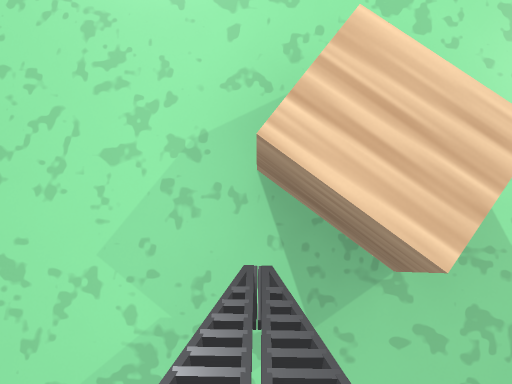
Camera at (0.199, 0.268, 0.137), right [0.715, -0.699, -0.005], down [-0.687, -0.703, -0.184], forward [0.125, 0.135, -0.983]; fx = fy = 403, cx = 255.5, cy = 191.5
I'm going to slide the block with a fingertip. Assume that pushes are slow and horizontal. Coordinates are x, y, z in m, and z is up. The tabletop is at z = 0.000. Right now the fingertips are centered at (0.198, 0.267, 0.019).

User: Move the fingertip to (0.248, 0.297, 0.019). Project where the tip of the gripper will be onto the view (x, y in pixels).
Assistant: (306, 85)

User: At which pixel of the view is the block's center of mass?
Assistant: (378, 151)

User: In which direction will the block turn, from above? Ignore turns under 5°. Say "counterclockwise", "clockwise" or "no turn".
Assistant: clockwise

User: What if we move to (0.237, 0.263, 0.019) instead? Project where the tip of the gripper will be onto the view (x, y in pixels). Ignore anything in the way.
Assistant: (360, 187)
